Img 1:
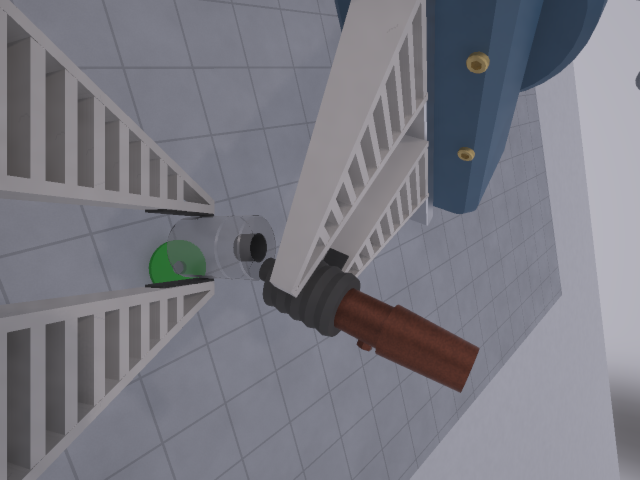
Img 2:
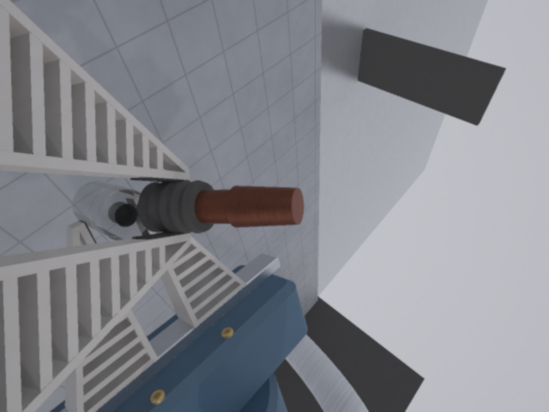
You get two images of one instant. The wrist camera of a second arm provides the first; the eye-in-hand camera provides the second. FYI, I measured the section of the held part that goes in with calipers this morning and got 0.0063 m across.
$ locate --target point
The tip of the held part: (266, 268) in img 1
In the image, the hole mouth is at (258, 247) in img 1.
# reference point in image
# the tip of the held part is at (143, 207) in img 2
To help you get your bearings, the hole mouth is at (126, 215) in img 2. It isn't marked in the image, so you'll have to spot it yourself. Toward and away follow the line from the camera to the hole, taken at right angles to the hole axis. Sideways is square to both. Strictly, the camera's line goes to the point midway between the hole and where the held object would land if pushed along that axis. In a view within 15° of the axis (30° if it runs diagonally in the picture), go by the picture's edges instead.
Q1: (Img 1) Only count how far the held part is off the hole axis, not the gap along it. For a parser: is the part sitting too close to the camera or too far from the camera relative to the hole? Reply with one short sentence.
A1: It is too far from the camera.

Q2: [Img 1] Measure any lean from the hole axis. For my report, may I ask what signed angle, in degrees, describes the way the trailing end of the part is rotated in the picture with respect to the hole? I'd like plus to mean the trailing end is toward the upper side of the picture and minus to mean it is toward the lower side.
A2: -21°

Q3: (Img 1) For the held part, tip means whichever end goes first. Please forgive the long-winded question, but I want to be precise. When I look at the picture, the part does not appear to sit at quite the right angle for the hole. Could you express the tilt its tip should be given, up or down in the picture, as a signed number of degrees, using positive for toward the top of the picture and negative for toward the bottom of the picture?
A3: -21°

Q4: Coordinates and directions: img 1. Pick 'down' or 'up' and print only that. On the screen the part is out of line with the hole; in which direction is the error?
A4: down

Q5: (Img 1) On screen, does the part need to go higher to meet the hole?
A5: Yes
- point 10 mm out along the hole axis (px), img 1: (292, 248)
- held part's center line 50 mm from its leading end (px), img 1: (459, 364)
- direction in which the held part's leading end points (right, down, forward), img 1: [-0.84, -0.36, 0.41]
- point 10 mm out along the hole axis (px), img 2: (141, 221)
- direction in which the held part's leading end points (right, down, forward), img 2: [-0.92, 0.01, 0.39]
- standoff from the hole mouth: 0.19 cm
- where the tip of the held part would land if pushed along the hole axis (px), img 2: (141, 206)
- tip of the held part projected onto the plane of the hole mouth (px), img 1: (260, 268)
